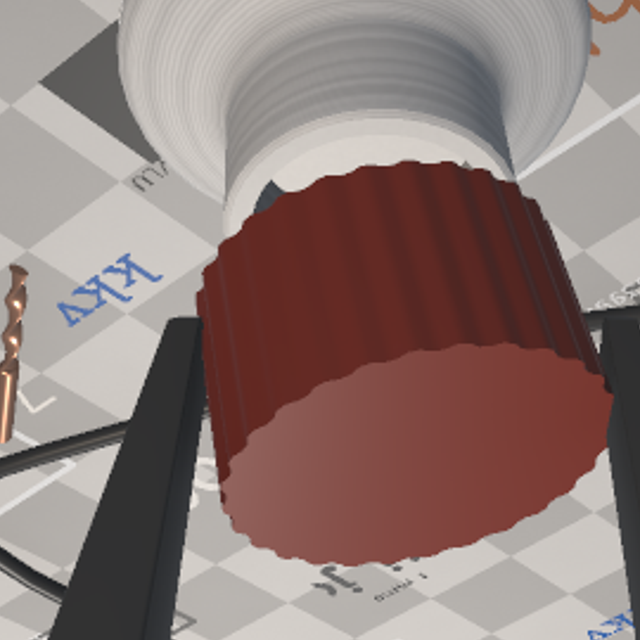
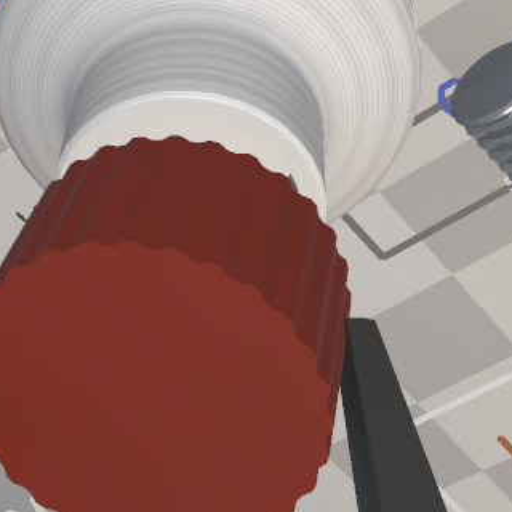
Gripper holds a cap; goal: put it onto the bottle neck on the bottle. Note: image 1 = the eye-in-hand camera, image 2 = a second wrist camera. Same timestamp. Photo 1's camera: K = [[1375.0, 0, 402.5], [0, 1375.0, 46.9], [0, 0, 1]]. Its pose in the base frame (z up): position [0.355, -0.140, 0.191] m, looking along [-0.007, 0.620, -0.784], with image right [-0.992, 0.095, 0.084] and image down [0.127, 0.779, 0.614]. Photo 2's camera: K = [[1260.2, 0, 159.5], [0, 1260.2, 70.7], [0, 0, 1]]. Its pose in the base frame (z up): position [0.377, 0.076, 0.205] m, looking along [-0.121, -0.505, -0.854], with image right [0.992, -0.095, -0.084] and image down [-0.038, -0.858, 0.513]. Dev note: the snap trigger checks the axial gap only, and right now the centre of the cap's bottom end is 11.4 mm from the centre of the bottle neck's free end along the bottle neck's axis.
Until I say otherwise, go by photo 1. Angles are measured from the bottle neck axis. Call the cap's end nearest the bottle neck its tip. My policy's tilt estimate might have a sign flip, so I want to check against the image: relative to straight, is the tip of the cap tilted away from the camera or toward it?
The tip is tilted toward the camera.
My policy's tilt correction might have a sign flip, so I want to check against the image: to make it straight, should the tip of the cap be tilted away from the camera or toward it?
The tip should be tilted away from the camera.
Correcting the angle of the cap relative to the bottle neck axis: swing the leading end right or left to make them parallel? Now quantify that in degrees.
right, 7°
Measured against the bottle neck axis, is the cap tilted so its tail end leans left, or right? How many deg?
right, 7°
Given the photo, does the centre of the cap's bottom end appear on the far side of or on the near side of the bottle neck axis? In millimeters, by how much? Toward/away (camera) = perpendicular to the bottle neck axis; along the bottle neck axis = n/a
near side, 2.4 mm
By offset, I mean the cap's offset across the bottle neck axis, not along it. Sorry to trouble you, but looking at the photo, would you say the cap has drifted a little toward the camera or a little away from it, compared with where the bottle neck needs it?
toward
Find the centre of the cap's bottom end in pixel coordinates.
[377, 283]
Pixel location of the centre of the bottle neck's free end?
[373, 226]
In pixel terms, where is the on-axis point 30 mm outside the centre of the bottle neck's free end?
[393, 435]
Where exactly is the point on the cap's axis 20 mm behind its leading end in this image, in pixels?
[417, 440]
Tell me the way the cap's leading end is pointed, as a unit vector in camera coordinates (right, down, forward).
[-0.21, -0.68, 0.71]
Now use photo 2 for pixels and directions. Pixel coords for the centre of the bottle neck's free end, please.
[187, 211]
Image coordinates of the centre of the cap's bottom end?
[183, 283]
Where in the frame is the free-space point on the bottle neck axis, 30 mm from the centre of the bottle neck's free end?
[169, 379]
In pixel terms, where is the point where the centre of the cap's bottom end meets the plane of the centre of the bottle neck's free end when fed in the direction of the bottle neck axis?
[189, 225]
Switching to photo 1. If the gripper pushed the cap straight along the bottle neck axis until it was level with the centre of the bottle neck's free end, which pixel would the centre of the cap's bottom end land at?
[371, 212]
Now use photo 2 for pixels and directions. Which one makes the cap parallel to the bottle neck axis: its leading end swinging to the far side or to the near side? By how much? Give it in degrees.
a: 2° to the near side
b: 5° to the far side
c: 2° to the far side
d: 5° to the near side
d
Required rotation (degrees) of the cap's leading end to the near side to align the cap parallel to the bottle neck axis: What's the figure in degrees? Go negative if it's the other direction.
5
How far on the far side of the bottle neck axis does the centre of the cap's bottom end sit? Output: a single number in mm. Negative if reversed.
2.3
